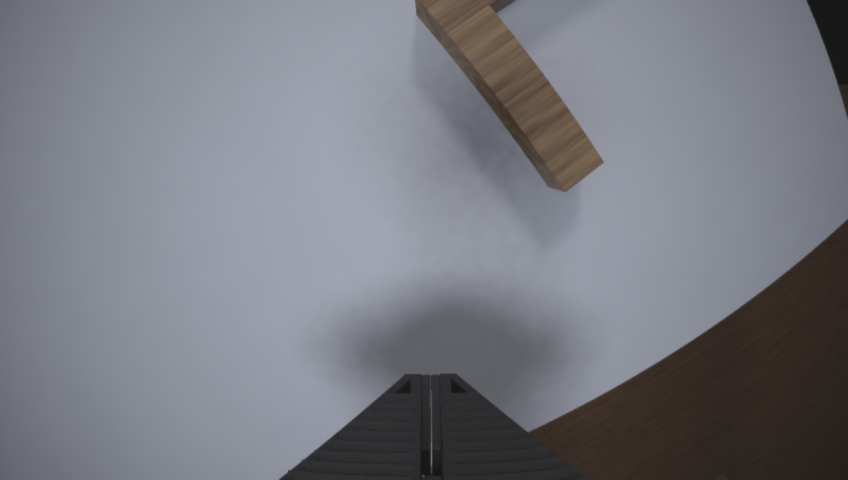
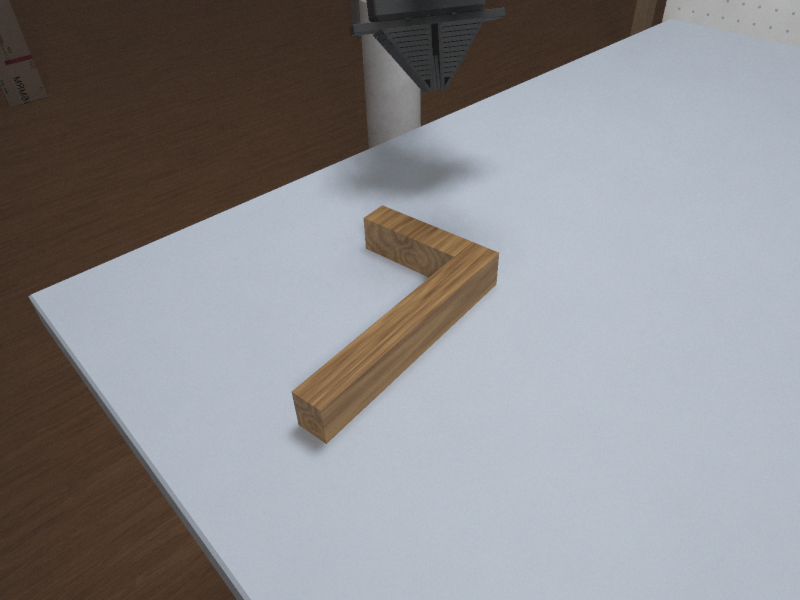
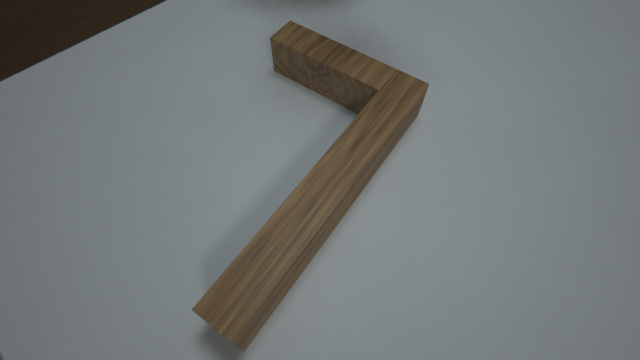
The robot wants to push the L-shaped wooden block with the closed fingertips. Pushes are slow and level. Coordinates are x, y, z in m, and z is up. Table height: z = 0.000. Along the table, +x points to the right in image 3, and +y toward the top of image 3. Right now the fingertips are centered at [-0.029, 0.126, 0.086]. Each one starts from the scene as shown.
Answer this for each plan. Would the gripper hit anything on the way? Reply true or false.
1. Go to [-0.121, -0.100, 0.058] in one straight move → false
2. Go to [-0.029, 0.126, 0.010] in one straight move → false
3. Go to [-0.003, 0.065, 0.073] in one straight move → false
